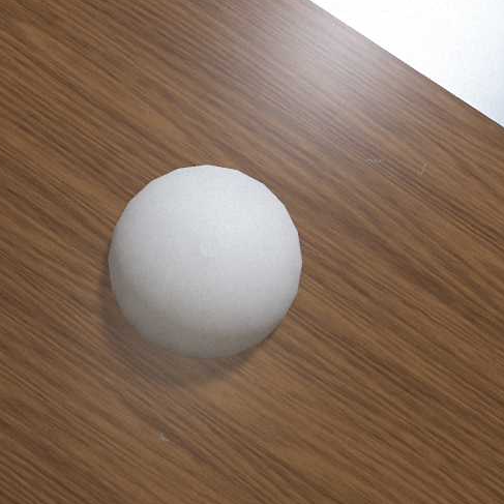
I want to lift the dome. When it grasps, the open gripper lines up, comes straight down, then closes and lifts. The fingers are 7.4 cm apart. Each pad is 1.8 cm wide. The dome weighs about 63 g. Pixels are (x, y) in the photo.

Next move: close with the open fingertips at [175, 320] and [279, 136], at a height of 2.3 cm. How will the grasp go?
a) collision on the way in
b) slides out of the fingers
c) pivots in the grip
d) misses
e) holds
a
